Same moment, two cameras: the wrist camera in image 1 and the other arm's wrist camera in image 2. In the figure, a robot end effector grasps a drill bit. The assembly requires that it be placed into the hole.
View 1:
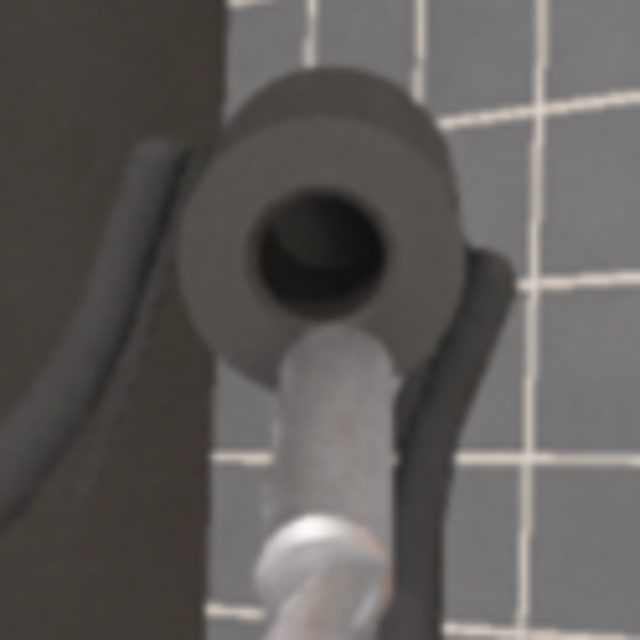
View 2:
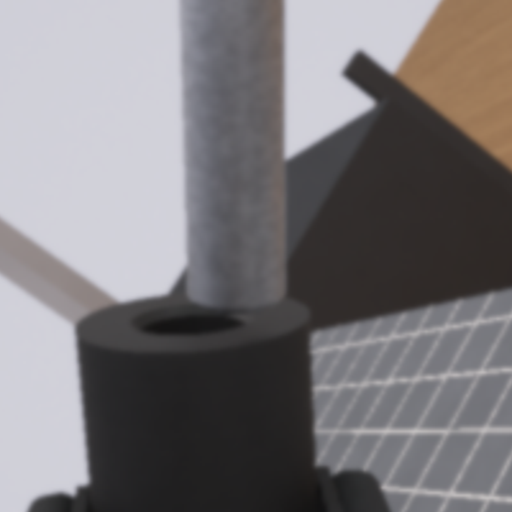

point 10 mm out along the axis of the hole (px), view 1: (317, 286)
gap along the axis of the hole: 3.5 mm
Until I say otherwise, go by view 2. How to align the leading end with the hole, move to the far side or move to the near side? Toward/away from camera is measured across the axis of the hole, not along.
far side
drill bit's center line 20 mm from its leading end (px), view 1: (331, 463)
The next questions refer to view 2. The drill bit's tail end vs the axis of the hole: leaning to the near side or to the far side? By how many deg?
6° to the near side
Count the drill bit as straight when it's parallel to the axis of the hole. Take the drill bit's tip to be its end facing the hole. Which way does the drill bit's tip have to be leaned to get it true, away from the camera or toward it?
Toward
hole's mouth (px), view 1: (321, 261)
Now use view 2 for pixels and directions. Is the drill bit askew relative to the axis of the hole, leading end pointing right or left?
left
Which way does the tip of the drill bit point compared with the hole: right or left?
Left
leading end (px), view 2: (236, 301)
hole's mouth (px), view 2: (192, 318)
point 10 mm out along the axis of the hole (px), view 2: (186, 225)
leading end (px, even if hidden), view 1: (337, 373)
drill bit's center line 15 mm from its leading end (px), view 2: (234, 152)
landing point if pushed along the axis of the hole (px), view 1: (338, 363)
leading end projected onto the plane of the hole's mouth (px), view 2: (238, 336)
